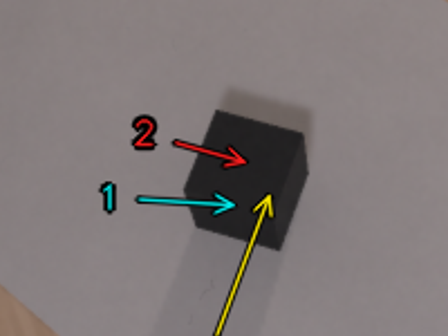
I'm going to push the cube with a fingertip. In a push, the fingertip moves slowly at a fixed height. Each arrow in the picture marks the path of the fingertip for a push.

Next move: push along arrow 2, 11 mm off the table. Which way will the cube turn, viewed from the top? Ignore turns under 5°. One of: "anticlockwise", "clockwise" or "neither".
clockwise
